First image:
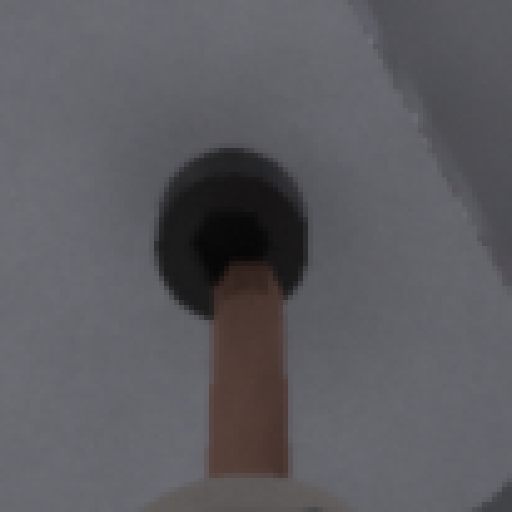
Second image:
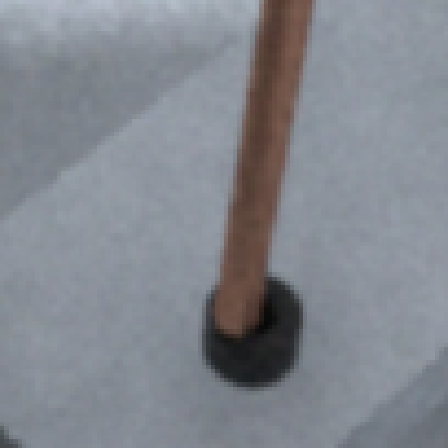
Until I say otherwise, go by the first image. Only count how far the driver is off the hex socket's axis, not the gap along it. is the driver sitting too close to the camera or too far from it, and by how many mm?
too far from the camera, 3.0 mm

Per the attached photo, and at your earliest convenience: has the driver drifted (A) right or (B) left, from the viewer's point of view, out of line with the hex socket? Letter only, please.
A

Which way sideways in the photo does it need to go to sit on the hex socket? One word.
left

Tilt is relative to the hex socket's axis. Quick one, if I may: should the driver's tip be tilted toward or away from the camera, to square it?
Toward
